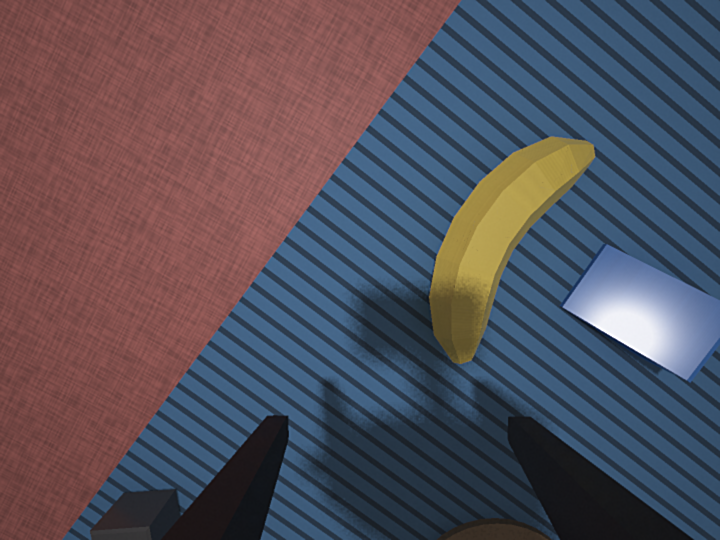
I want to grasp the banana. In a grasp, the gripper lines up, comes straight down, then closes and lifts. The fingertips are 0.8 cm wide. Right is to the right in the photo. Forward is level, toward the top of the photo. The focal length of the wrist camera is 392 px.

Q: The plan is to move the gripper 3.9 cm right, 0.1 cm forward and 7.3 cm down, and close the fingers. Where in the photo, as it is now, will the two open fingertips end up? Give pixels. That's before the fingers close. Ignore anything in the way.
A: (397, 346) and (533, 346)

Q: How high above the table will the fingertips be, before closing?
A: 1.1 cm

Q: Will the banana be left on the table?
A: Yes

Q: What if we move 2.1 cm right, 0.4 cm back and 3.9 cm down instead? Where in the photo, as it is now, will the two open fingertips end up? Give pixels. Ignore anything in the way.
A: (360, 385) and (524, 386)

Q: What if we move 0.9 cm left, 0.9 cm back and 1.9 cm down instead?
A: (273, 421) and (459, 422)

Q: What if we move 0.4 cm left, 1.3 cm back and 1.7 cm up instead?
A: (261, 506) and (514, 508)

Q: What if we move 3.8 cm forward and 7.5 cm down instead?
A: (317, 270) and (454, 270)
